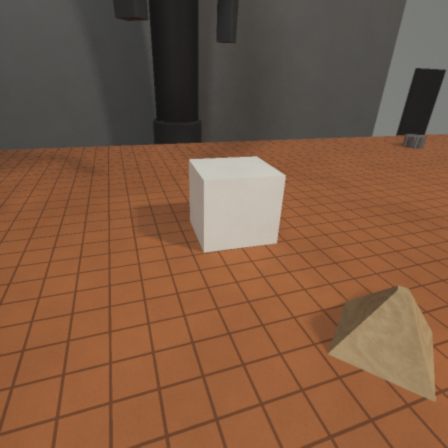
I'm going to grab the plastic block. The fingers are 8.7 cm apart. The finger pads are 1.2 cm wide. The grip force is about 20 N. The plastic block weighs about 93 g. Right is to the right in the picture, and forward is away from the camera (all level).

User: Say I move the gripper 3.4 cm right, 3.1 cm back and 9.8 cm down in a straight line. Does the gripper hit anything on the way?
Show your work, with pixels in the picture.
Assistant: Path of the gripper's tip: (190, 33) to (244, 219)
Height above the table: 11.8 cm to 2.0 cm
After 7.9 cm, a finger hits the plastic block at (258, 158).
Answer: Yes.
